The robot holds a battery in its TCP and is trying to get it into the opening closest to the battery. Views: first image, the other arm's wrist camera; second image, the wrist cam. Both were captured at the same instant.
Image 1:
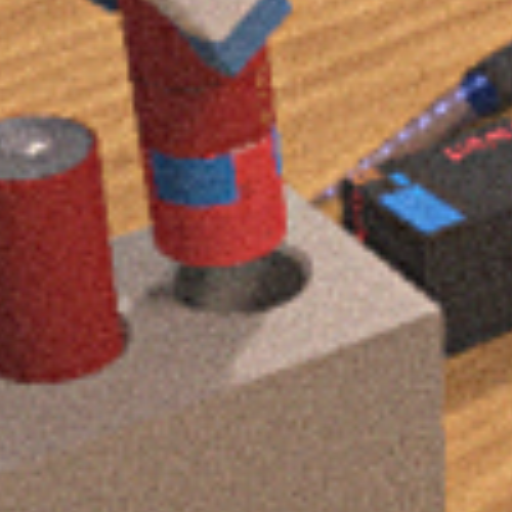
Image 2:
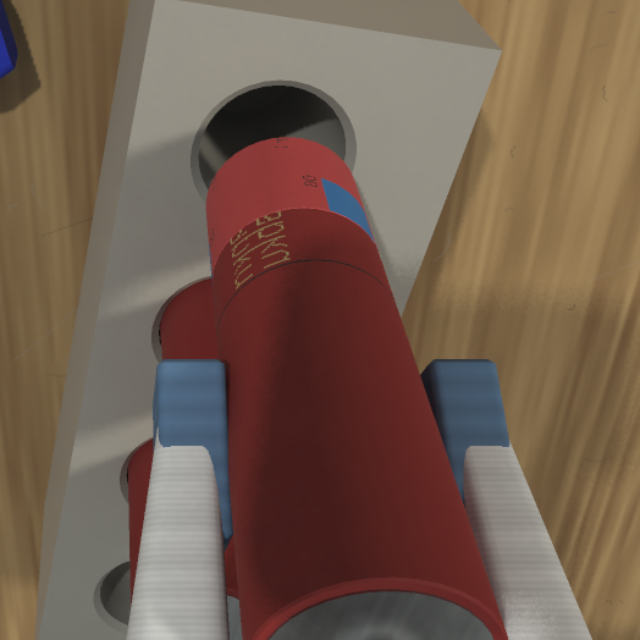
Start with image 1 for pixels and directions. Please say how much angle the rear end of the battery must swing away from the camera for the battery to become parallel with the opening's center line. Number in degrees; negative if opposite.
-1
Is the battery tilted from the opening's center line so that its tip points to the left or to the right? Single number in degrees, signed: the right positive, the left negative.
2
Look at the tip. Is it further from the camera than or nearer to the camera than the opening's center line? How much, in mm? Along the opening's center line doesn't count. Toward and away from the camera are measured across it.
nearer, 1 mm
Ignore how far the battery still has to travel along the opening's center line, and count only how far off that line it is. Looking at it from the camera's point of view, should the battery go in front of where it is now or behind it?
behind
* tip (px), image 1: (220, 233)
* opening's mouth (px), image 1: (237, 274)
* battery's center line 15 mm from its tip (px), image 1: (208, 136)
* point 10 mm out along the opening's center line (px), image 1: (232, 211)
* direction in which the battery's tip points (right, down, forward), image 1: [0.04, 0.83, 0.55]
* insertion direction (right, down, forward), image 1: [0.00, 0.83, 0.56]
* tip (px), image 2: (280, 203)
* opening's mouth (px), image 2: (273, 158)
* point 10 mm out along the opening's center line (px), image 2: (284, 195)
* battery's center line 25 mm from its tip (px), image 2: (306, 326)
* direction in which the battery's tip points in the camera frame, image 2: [0.03, -0.57, 0.82]
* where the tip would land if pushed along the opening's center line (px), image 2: (272, 175)
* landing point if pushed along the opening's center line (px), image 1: (224, 280)
